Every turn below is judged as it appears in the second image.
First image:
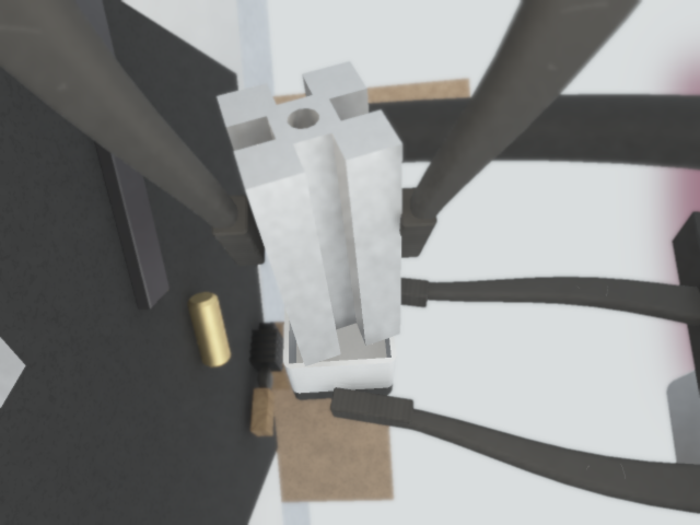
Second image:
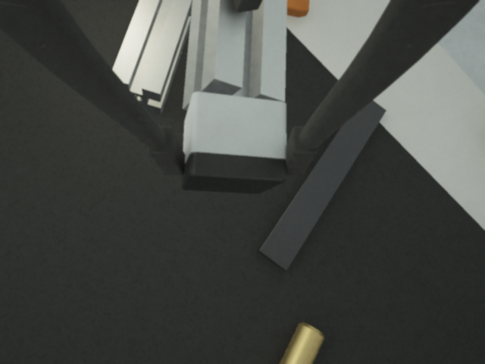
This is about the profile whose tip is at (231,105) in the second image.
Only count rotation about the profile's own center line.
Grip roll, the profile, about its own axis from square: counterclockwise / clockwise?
clockwise
